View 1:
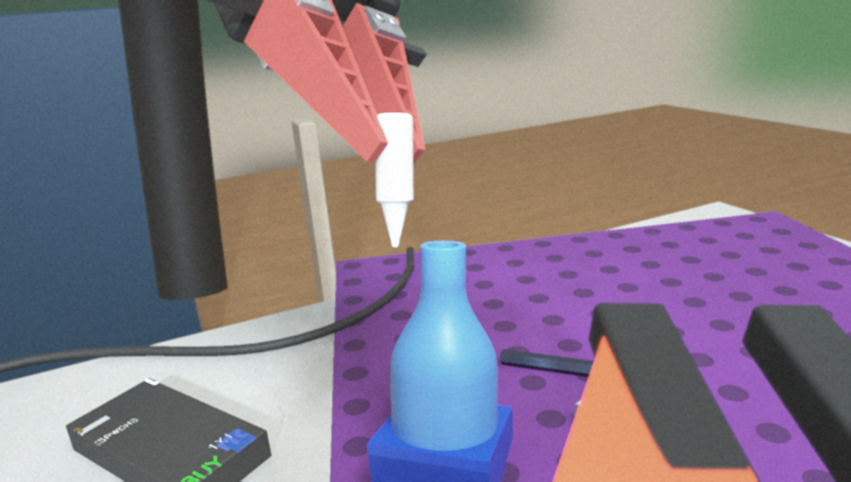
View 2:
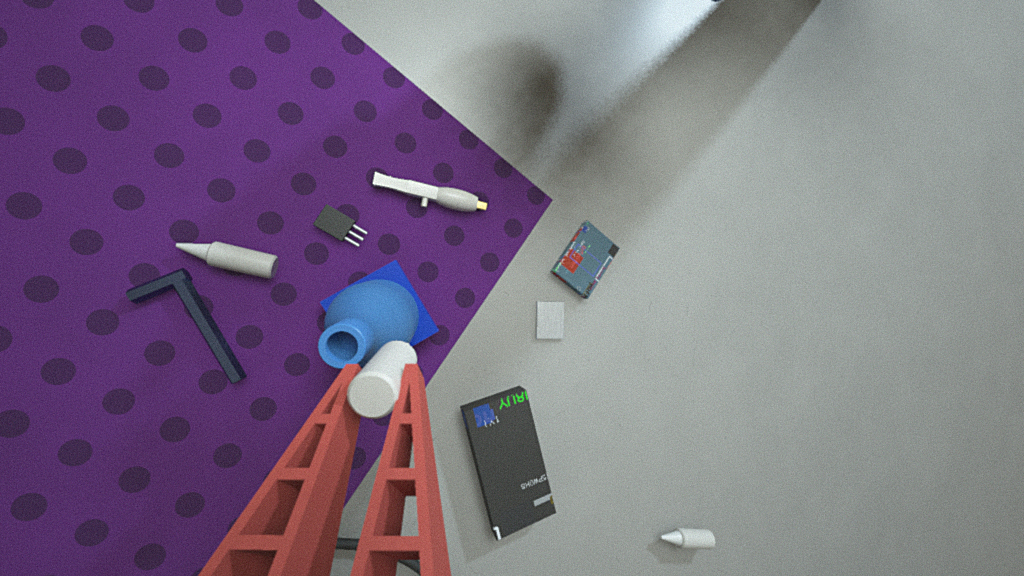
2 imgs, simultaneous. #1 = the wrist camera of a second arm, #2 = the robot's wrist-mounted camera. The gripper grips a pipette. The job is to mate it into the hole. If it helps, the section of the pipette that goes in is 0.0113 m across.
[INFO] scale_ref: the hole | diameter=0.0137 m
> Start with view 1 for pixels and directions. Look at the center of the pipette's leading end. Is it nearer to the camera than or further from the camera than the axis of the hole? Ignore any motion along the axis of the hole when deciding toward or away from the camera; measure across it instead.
nearer

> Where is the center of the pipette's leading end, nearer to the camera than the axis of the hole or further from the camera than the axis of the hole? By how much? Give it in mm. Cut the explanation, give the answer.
19 mm nearer

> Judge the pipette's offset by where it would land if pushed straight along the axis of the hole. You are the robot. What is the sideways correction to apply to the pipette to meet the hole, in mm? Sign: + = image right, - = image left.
+20 mm

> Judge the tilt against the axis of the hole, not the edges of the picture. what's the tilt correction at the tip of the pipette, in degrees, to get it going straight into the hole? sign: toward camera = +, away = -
-5°

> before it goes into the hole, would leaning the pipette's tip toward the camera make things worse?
yes
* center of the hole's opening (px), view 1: x=443, y=245
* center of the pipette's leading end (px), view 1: x=395, y=246
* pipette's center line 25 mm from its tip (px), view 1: x=394, y=185
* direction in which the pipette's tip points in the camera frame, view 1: [0.00, 1.00, 0.08]
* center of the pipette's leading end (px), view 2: x=406, y=345
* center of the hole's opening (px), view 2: x=341, y=346
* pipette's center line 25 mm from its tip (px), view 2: x=393, y=364
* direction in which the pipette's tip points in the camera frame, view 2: [-0.07, -0.14, 0.99]
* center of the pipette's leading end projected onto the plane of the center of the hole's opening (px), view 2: x=407, y=343
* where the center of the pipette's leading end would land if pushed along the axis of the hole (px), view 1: x=395, y=254

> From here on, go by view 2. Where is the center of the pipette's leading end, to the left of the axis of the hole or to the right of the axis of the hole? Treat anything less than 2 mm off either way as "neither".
right

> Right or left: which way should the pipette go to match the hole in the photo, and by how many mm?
Left, 28 mm
